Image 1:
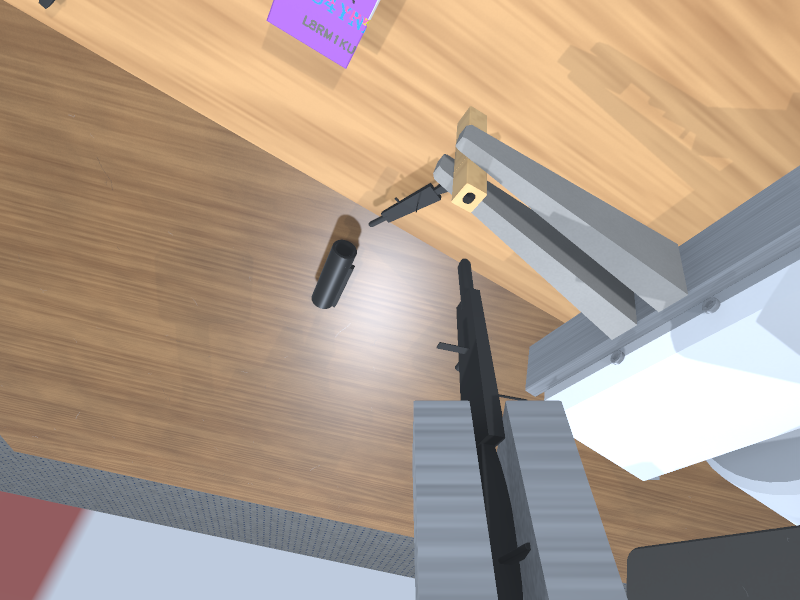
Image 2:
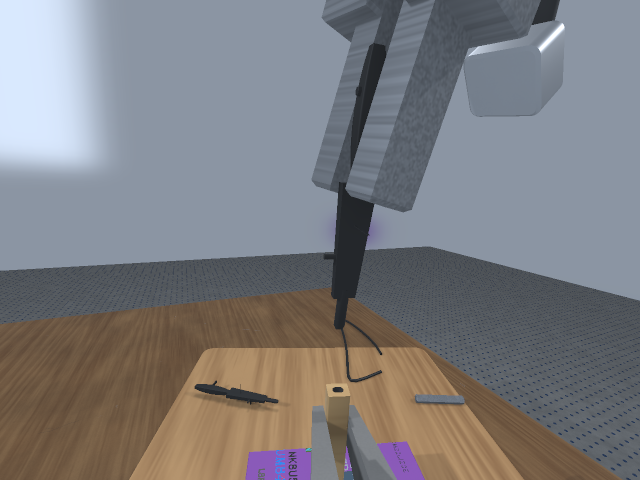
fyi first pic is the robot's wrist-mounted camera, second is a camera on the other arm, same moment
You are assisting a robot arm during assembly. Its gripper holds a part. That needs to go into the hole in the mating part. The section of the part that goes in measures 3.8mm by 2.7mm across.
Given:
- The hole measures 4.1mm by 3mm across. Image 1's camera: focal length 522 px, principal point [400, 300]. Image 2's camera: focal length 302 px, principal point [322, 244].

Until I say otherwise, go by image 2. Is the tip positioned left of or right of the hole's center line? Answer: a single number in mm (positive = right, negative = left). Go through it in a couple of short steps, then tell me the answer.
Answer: Tip at [338, 328], hole at [337, 389]
Gap along the axis ≈ 24.4 mm
Pushed straight in, it lands at [334, 389]
Its miss has a component of 3.3 px left
Scale that way ≈ 2.77 px/mm
Offset = 3.3 / 2.77 = 1.2 mm
Final answer: -1.2
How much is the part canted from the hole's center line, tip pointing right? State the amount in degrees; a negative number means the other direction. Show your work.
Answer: Tip at [338, 328]
50 mm back along its center line: [358, 181]
If it were straight, that would be at [348, 180]
The difference has a component of 9.9 px right
At about 3.32 px/mm, that's 9.9 / 3.32 = 3.0 mm
Its tail end leans asin(3.0 / 50) = 3° that way, so its tip points left
Final answer: -3
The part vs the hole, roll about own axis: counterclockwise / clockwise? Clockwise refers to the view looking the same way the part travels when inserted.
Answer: Counterclockwise
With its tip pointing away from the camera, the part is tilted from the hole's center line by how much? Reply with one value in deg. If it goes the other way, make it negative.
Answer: 6
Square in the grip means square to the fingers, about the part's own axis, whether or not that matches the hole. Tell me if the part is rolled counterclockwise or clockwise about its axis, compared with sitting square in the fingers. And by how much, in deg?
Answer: Clockwise, 19 deg
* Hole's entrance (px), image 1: [468, 198]
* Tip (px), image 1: [463, 262]
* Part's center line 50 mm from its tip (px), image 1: [484, 451]
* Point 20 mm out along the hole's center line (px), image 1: [466, 247]
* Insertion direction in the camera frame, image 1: [0.11, -0.75, 0.65]
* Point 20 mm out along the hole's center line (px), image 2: [341, 339]
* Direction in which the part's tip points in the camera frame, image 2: [-0.10, 0.95, 0.31]
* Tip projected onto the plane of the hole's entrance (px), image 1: [466, 201]
